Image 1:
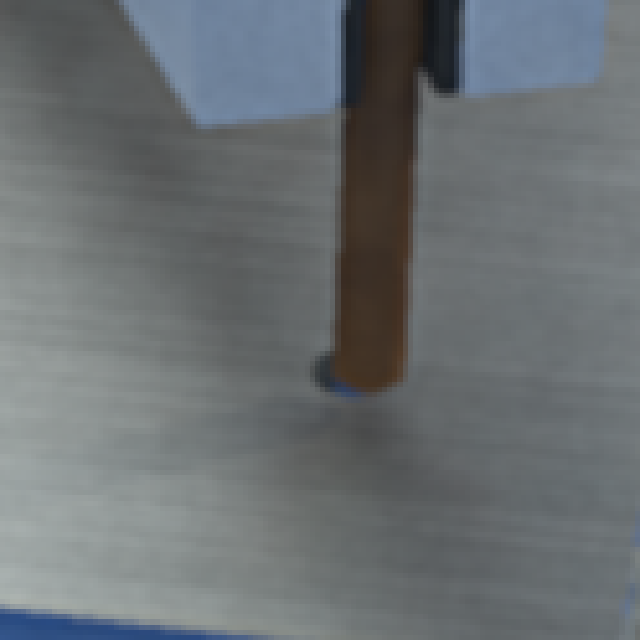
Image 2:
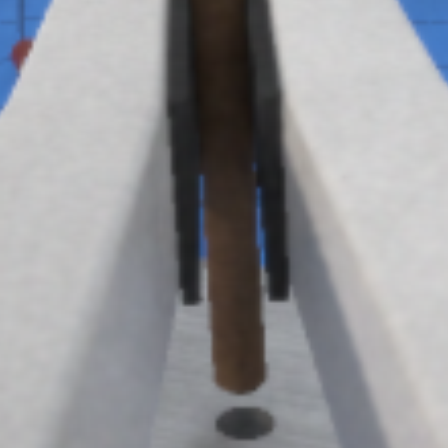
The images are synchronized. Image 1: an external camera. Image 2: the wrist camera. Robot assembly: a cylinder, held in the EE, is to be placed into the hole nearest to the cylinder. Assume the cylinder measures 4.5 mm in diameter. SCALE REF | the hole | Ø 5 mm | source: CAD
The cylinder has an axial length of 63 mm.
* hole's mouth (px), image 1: x=350, y=372
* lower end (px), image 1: x=368, y=379
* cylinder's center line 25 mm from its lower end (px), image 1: x=384, y=29
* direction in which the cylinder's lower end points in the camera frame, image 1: [-0.09, 0.79, 0.61]
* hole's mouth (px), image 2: x=245, y=422
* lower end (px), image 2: x=240, y=384
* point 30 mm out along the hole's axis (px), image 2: x=226, y=88
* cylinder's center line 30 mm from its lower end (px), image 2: x=221, y=54
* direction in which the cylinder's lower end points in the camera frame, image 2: [0.08, 0.95, 0.31]
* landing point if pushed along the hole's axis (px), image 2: x=241, y=402
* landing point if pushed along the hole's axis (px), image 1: x=367, y=401
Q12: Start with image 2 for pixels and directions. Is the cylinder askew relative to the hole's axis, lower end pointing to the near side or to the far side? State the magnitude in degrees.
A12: 0.0°
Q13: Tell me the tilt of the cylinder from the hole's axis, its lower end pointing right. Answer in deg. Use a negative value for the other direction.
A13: 0.0
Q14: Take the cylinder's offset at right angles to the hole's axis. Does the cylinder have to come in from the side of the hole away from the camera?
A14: Yes
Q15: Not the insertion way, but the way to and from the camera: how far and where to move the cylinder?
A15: 3.2 mm closer to the camera
